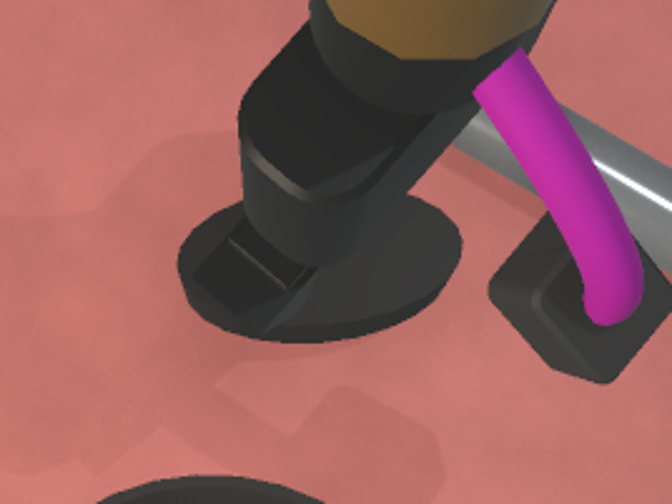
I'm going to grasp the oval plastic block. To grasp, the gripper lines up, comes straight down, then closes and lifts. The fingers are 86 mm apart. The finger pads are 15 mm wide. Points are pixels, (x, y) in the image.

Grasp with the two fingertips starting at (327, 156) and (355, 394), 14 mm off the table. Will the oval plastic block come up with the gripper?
Yes.
